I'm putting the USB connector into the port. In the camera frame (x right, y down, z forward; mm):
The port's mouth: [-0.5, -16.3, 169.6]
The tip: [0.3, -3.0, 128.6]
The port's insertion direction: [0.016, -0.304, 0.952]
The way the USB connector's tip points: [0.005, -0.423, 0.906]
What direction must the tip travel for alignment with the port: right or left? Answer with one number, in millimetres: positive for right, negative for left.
-1.5
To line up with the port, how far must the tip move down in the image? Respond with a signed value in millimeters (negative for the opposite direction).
-0.2
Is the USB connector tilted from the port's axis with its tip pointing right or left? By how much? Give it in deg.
1 deg left
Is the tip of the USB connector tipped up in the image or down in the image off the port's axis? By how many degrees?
7 deg up
